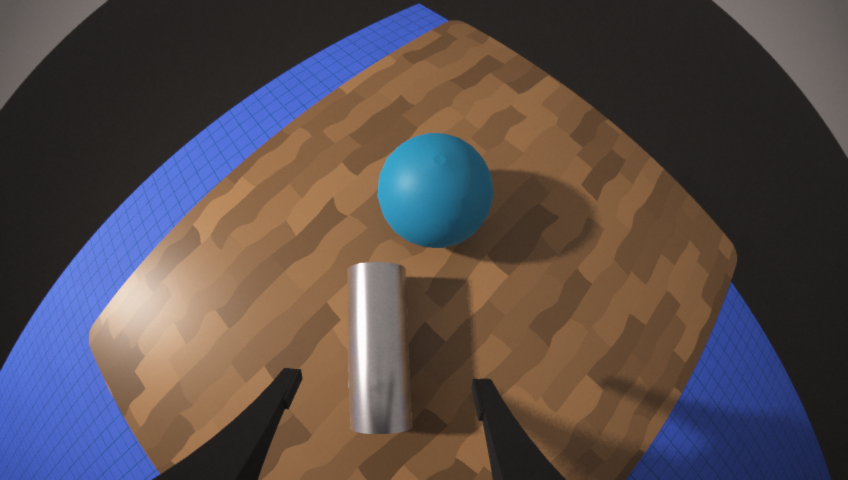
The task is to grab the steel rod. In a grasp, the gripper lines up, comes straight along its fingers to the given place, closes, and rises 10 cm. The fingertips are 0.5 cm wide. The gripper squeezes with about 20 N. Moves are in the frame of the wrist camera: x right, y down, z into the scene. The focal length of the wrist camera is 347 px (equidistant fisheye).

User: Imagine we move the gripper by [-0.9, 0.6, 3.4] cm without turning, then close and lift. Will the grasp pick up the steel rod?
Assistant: Yes.

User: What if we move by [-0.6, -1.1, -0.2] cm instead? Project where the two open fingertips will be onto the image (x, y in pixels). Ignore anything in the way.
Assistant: [283, 347] and [456, 358]

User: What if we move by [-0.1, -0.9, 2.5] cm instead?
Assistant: [315, 335] and [462, 342]

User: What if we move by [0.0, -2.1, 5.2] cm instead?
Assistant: [332, 300] and [459, 306]
